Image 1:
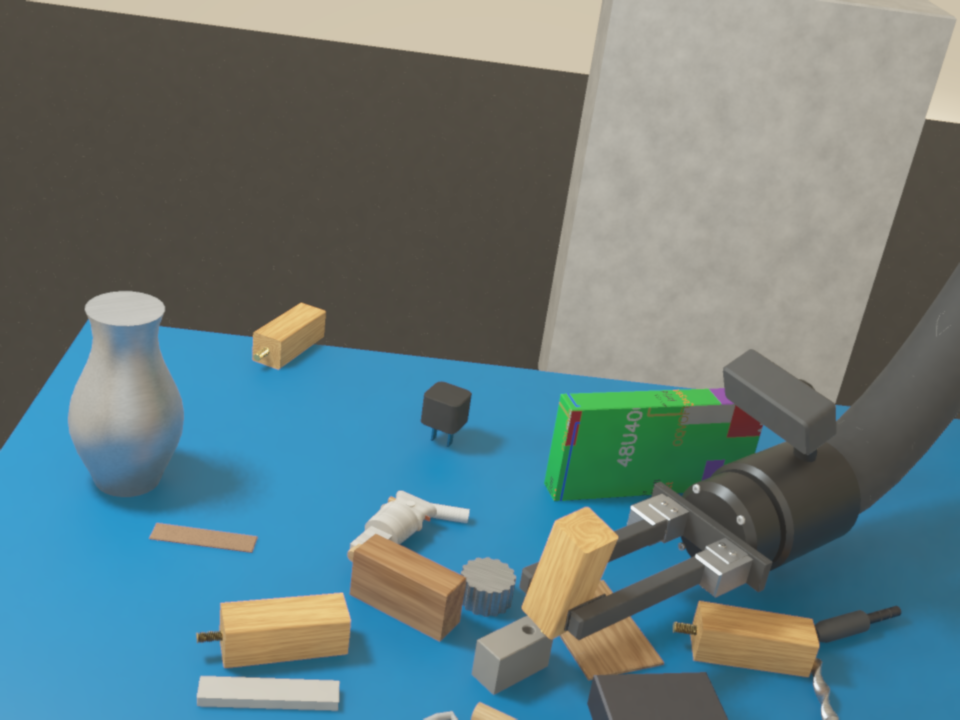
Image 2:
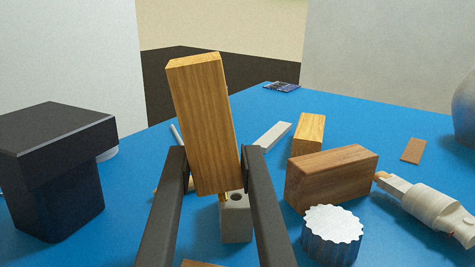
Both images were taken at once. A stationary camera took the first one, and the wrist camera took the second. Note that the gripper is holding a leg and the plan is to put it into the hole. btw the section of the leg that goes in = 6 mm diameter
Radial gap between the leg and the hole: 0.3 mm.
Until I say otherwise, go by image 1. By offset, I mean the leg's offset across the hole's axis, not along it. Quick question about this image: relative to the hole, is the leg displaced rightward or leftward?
It's displaced rightward.

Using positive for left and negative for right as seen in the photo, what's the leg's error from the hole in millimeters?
-9.0 mm

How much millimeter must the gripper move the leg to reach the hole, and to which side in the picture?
9.0 mm to the left

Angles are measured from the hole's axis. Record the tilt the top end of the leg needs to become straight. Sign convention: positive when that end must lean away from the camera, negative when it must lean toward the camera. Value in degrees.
8°

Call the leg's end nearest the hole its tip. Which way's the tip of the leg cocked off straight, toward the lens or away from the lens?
Away

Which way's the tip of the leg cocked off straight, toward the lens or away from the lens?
Away

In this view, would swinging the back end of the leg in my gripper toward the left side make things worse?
No
